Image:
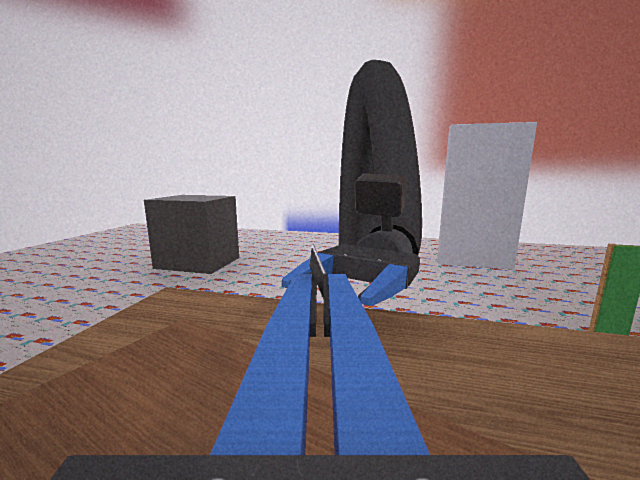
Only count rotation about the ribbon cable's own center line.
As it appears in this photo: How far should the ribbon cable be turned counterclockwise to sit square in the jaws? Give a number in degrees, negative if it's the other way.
-21.4
